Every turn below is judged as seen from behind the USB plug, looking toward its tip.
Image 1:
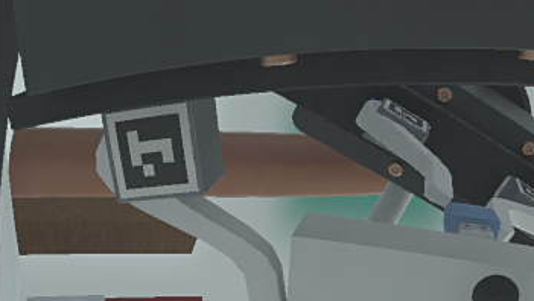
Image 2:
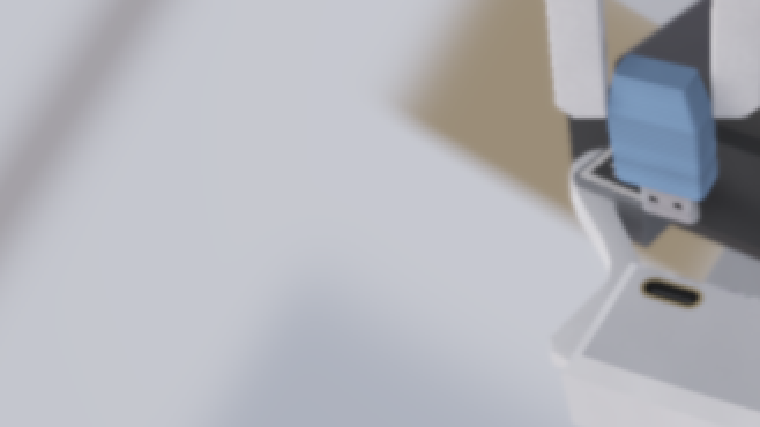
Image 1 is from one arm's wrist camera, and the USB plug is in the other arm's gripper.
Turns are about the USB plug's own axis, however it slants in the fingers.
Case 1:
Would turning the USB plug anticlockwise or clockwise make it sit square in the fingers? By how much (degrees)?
23.7° anticlockwise
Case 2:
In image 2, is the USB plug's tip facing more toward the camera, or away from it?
Away
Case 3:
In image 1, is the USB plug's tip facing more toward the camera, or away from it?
Toward
